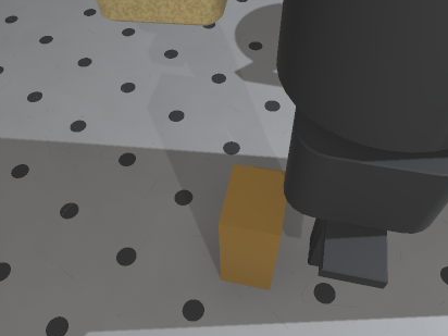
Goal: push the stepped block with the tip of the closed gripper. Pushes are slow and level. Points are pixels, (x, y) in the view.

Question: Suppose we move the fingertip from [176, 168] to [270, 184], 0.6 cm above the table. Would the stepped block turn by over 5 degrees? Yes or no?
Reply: Yes
